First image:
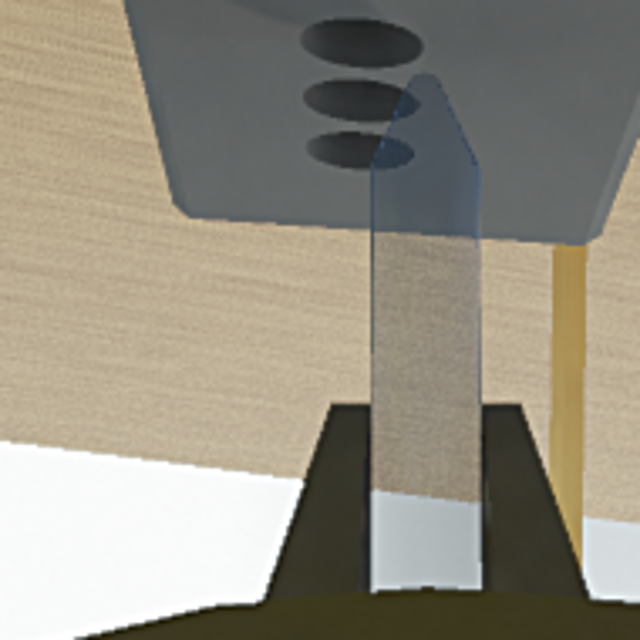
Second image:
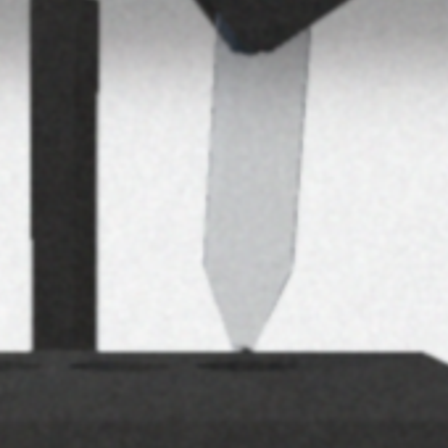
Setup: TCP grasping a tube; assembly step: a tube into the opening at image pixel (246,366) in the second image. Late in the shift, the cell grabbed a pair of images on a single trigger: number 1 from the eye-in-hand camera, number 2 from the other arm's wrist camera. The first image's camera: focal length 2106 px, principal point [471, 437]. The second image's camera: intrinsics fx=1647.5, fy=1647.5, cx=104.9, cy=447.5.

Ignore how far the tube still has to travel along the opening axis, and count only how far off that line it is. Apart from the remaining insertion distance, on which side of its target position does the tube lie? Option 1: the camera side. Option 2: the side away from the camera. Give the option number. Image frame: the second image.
1
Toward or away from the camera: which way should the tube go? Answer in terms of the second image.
Away from the camera
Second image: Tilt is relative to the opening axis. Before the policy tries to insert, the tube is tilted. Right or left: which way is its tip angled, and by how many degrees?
Left, 3 degrees
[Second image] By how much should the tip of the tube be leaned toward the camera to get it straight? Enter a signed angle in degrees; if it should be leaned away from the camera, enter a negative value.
3°
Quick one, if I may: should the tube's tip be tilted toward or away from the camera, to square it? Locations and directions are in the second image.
Toward
